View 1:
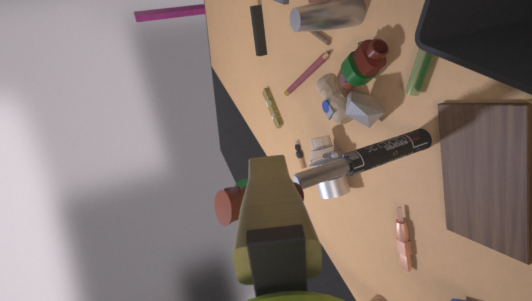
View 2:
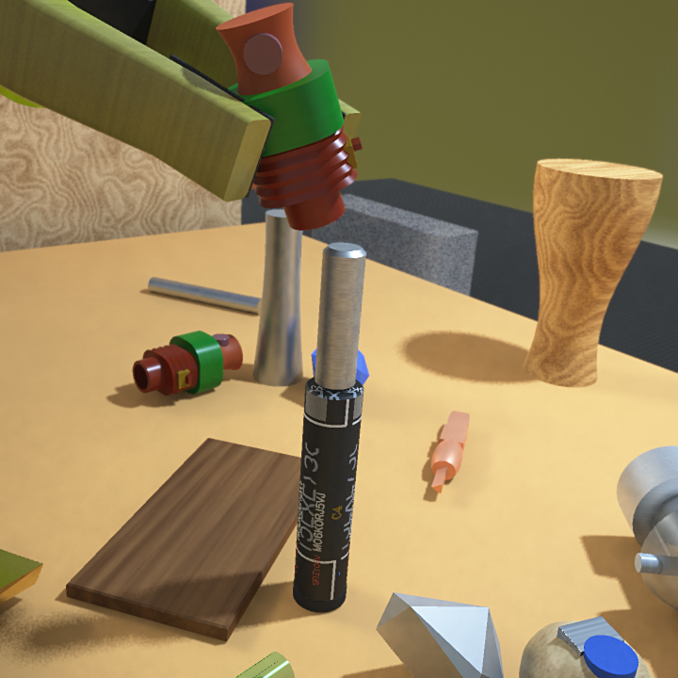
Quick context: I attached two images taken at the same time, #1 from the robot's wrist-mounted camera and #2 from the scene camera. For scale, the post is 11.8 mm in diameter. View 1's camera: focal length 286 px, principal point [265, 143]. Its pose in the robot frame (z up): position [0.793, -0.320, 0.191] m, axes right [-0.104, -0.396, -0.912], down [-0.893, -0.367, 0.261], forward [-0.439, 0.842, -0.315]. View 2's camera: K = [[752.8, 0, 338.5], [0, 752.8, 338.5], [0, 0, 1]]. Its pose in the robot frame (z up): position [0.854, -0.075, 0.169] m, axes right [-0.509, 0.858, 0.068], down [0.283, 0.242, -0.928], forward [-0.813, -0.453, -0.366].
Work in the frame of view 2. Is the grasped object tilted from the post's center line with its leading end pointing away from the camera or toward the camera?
away
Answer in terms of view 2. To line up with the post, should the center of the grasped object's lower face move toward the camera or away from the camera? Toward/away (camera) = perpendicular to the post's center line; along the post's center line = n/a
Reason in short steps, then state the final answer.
View 2: leading end at [317, 217], post at [344, 246]
View 1: leading end at [295, 194], post at [296, 182]
Let g be the gap along the axis, d the offset away from view 2's camera, and s the offset to the right in view 2
s ≈ -8.1 mm
In view 2 it looks 7.5 mm out along the axis: 0.97 g + 0.25 d + 0.01 s = 7.5
In view 1 it looks 7.3 mm across the axis (down is positive): 0.99 d - 0.12 s = 7.3
Solving: g = 6.2 mm, d = 6.4 mm
Answer: toward
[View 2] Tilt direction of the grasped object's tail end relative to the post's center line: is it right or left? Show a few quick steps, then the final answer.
Leading end at [317, 217]
50 mm back along its center line: [258, 30]
If it were straight, that would be at [328, 20]
The difference has a component of 67.3 px left
At about 4.07 px/mm, that's 67.3 / 4.07 = 16.5 mm
Its tail end leans asin(16.5 / 50) = 19° that way, so its leading end points right
Answer: left
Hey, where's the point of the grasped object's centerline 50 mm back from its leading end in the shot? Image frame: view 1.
[228, 207]
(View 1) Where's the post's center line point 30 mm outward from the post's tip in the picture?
[255, 196]
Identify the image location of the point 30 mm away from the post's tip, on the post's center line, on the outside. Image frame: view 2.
[353, 132]
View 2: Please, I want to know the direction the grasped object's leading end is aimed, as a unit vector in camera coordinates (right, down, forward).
[0.27, 0.82, 0.51]
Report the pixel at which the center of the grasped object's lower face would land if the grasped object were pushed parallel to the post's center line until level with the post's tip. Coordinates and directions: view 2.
[315, 239]
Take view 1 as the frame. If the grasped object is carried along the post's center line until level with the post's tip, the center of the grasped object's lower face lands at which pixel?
[304, 191]
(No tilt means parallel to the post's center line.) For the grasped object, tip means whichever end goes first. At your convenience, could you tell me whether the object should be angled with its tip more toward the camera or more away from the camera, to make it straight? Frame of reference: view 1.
Toward
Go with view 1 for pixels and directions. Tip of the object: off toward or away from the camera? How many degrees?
Away, 21°
